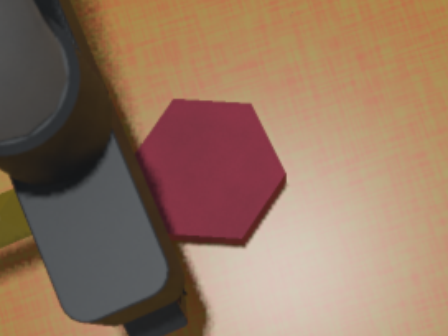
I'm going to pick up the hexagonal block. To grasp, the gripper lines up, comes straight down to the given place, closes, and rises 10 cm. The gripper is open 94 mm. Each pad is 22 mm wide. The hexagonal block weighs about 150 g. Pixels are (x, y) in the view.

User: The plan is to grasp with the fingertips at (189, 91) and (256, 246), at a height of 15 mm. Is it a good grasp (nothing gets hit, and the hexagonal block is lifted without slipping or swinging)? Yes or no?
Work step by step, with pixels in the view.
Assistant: Way in: clear.
The fingers overlap it by 20 mm from their tips.
Width at the pads: 83 mm
Once gripped, the pads press on it head-on.
Weight: about 150 g
Center of mass: (209, 172), 7 mm horizontally from the middle of where it's gripped
The pads can hold that.
Answer: Yes
